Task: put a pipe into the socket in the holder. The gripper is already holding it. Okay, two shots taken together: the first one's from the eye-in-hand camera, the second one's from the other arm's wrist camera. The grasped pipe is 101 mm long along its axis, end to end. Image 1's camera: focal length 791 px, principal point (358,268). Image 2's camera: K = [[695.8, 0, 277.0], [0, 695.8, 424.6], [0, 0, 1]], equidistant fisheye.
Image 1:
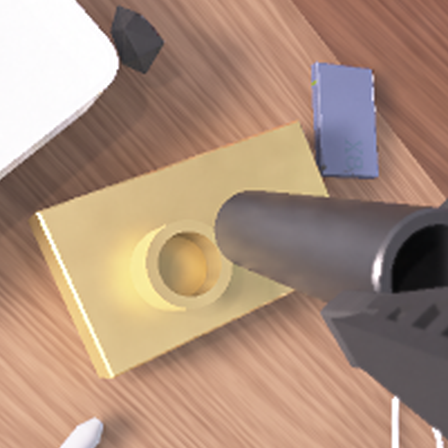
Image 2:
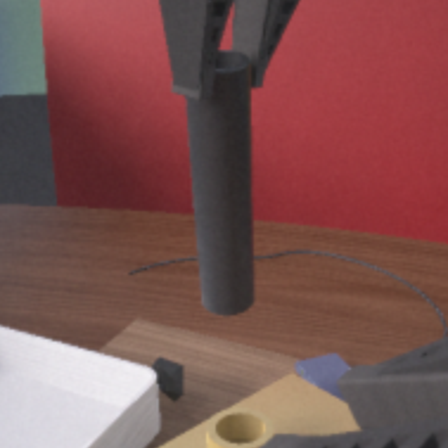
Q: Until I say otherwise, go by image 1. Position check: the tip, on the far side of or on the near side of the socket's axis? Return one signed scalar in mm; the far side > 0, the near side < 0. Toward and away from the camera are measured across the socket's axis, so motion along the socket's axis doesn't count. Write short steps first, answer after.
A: Image 1: tip at (253,229), socket at (190,264)
Image 2: tip at (228,298), socket at (240,428)
Let g be the gap along the axis, d the offset away from image 1's camera, and s the offset downward in image 1
s ≈ -4.7 mm
In image 1 it looks 18.6 mm out along the axis: 0.33 g + 0.94 d + 0.02 s = 18.6
In image 2 it looks 52.0 mm out along the axis: 0.79 g + 0.37 d - 0.49 s = 52.0
Solving: g = 64.1 mm, d = -2.6 mm
=> -2.6
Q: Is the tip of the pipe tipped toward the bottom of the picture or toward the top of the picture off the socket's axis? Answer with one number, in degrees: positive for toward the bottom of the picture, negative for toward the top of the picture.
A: -9
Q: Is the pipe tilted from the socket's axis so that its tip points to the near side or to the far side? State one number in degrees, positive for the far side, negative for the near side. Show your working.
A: Tip at (253,229)
50 mm back along its center line: (319,246)
If it were straight, that would be at (343,200)
The difference has a component of 32.5 px to the near side
At about 4.04 px/mm, that's 32.5 / 4.04 = 8.0 mm
Its back end leans asin(8.0 / 50) = 9° that way, so its tip points to the far side
=> 9
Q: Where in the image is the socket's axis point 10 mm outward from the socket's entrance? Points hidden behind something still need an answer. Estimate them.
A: (200,261)
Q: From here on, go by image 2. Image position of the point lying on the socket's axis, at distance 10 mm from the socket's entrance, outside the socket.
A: (240,410)
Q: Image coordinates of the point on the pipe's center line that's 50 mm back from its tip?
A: (222,192)
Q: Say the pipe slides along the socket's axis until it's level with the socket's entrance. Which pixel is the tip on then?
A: (229,424)
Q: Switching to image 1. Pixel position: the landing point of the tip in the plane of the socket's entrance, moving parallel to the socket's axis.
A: (179,252)
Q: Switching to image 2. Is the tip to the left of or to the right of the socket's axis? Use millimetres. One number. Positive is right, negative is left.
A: -4.8
